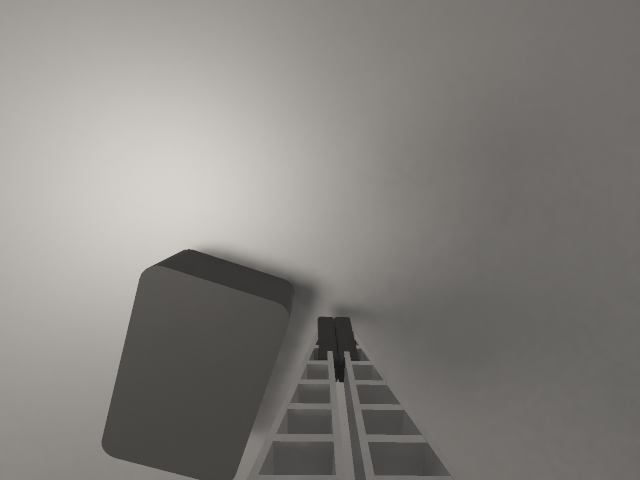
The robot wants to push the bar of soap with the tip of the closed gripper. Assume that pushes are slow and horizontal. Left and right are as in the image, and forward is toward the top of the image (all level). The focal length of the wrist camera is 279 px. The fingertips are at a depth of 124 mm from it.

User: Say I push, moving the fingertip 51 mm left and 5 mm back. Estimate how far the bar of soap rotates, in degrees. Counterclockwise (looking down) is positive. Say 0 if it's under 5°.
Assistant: 26

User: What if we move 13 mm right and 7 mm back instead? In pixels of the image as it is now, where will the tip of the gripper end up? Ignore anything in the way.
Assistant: (362, 340)
